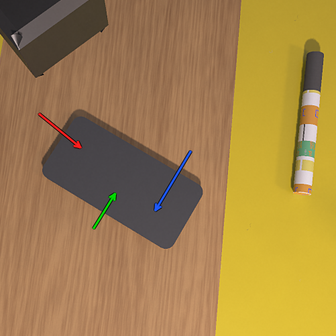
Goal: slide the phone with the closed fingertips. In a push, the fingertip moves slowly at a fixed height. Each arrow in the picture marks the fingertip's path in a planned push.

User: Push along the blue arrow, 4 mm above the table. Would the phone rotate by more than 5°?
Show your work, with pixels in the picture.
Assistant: The push goes from (190, 151) to (155, 210).
In the picture, it goes mostly down.
The center of mass is at (122, 181).
The push's line passes right of the center of mass.
Pushing down, right of the center of mass, turns it clockwise.
Answer: Yes.
